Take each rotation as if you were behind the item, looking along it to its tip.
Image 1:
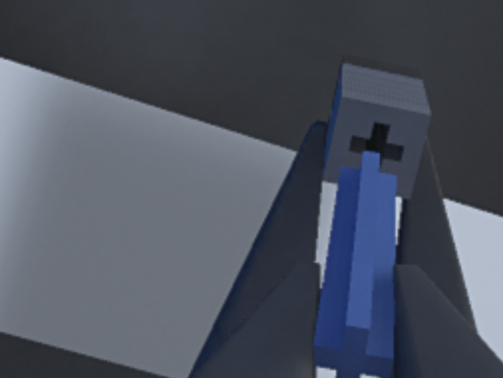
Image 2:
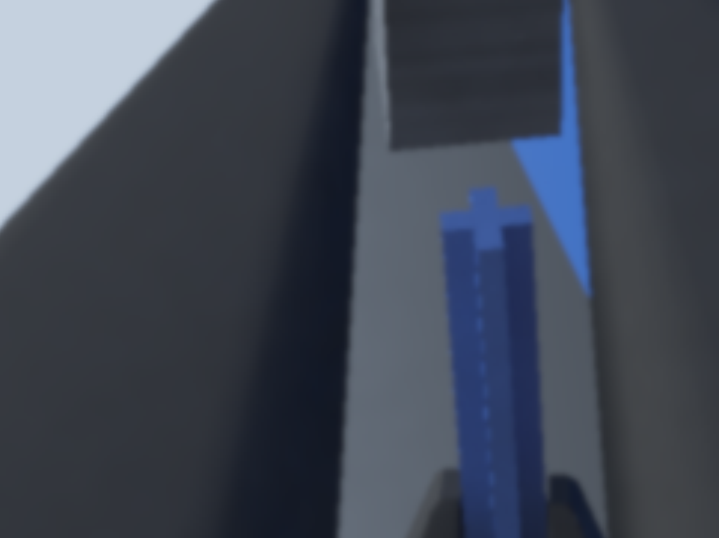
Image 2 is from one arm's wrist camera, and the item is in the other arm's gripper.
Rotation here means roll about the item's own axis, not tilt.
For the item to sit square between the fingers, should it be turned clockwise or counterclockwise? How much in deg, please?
9 degrees counterclockwise
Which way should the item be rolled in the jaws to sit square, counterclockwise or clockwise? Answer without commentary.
Counterclockwise
